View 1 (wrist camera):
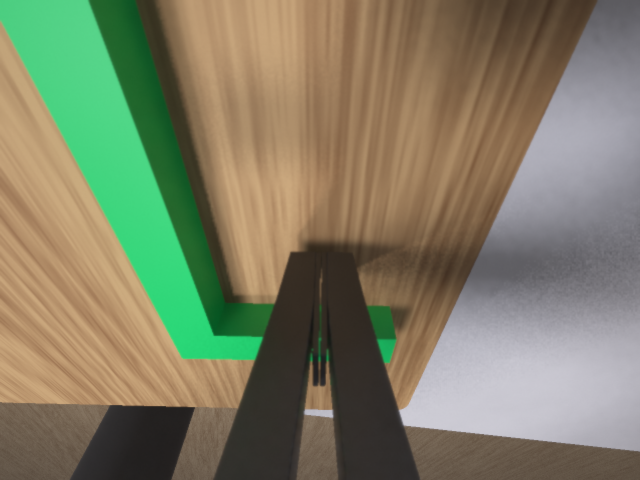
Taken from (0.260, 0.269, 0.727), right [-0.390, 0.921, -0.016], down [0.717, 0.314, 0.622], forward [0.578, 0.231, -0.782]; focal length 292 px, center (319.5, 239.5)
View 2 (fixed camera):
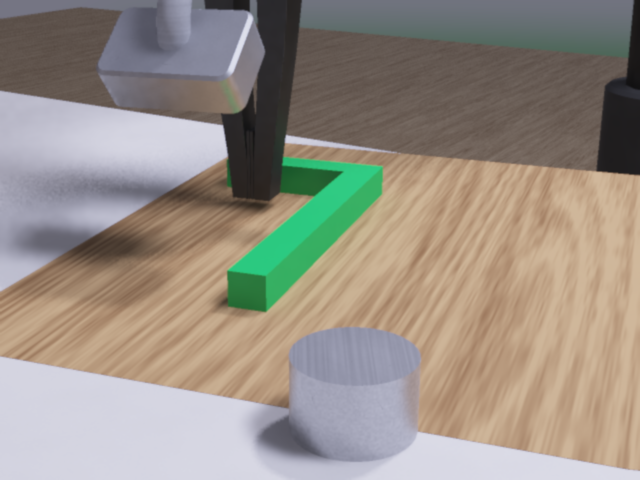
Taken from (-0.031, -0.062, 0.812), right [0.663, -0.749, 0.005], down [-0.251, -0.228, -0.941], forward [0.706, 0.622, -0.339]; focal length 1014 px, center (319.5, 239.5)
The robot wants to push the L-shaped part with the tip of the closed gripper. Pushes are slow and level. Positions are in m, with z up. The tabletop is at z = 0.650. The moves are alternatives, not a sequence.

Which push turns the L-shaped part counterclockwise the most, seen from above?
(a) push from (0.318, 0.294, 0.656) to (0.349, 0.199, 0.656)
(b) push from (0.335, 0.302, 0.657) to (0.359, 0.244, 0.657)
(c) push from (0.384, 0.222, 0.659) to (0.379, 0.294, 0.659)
(c)
